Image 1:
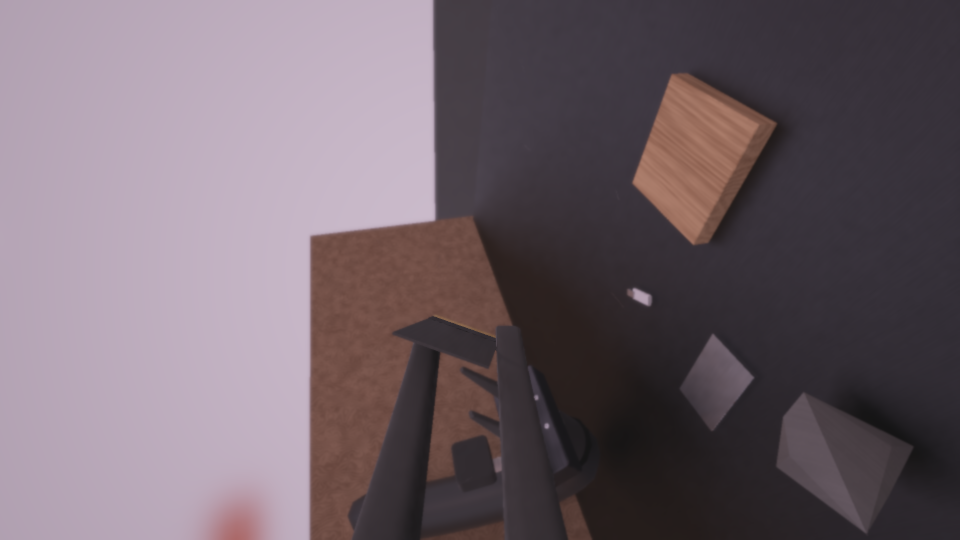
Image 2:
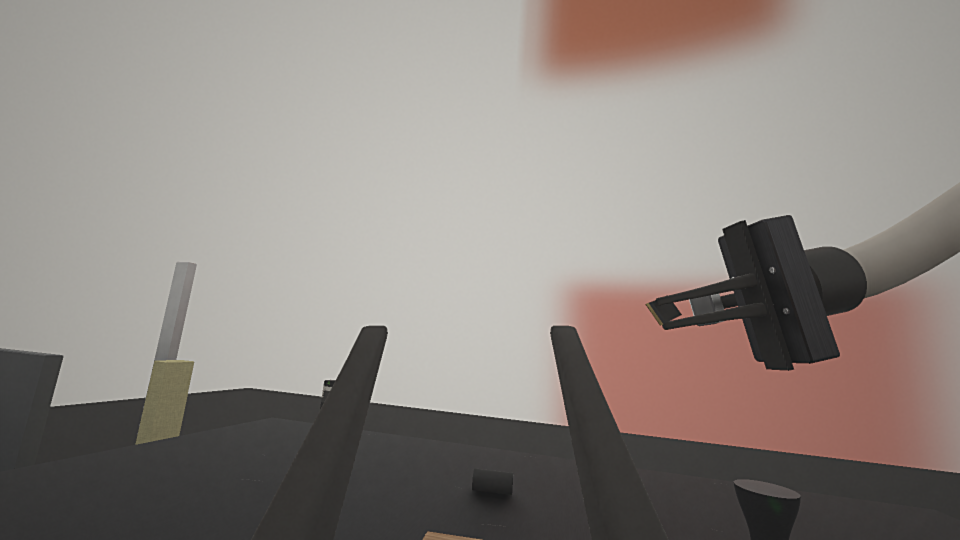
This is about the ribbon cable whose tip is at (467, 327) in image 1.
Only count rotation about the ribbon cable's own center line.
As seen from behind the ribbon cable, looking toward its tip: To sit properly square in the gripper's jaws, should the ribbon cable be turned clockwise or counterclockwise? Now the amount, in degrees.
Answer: counterclockwise, 19°
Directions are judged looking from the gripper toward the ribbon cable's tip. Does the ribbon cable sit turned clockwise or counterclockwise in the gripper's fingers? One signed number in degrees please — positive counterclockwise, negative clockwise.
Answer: -19
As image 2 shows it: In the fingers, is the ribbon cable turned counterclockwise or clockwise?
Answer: counterclockwise
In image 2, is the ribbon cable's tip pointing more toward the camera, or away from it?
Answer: toward
